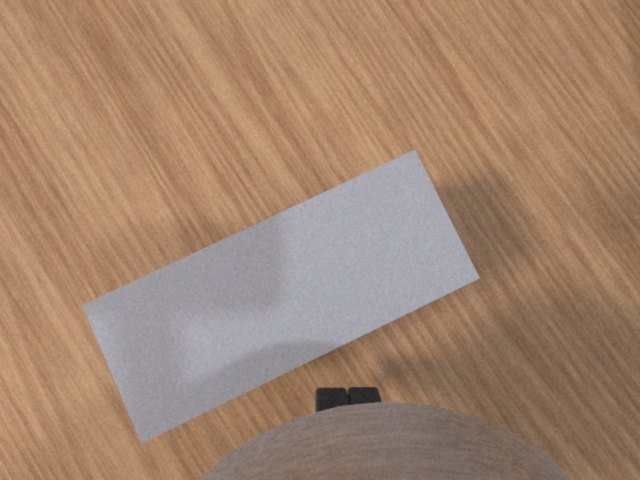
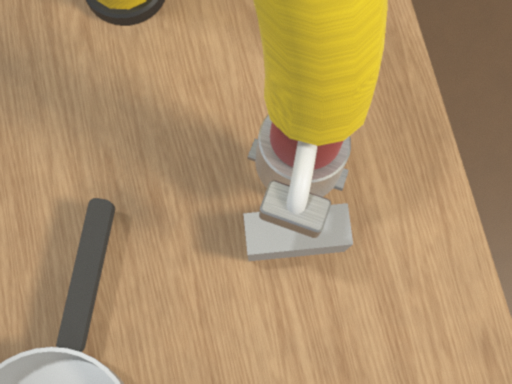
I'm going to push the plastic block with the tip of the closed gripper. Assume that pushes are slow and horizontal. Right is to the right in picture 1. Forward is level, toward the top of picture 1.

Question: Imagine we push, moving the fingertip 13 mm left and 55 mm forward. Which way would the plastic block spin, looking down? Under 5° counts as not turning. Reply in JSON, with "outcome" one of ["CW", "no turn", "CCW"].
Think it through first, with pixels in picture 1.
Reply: The push goes from [346, 401] to [307, 230].
In picture 1, it goes mostly up.
The center of mass is at [290, 285].
The push's line passes right of the center of mass.
Pushing up, right of the center of mass, turns it counterclockwise.
Answer: {"outcome": "CCW"}
